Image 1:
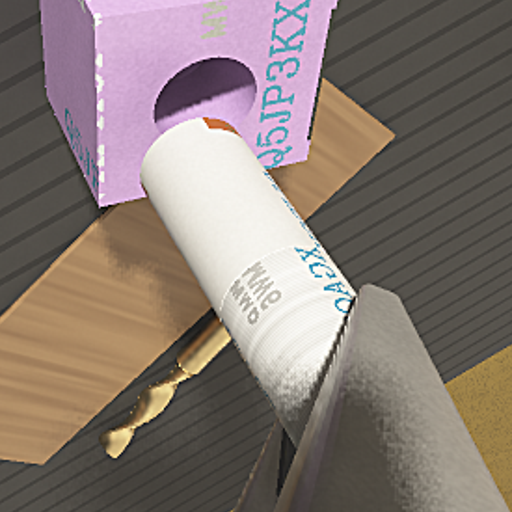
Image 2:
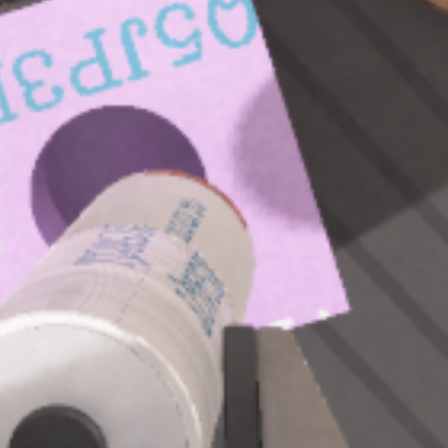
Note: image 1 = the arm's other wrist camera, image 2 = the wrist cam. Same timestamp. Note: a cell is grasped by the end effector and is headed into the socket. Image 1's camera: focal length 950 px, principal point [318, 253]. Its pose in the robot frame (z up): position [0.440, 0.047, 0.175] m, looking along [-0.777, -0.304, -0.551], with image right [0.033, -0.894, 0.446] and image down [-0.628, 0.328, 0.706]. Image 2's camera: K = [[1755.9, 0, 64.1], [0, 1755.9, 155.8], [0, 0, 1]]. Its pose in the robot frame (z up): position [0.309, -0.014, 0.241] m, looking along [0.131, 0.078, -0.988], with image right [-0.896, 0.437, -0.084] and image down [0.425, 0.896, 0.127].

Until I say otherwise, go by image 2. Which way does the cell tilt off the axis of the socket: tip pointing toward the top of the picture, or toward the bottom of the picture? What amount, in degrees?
0 degrees
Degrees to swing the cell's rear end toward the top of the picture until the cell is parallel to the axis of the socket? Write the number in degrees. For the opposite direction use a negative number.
0
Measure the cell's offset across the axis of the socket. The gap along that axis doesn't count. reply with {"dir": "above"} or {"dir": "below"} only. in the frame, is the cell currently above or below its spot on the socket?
{"dir": "below"}
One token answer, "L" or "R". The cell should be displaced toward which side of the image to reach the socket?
L
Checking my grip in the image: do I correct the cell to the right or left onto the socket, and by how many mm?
Left, 5 mm
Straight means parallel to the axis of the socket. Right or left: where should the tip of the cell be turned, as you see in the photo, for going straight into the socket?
left
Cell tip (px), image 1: [191, 162]
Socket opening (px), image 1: [206, 103]
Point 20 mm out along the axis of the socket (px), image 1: [254, 180]
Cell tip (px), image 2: [163, 259]
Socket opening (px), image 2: [118, 194]
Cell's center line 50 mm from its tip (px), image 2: [93, 390]
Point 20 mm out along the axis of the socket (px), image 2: [107, 225]
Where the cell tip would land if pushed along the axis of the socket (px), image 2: [166, 242]
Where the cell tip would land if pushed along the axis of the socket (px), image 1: [170, 124]
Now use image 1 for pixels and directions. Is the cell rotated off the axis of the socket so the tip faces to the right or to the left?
Left
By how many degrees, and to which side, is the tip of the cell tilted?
3° to the left
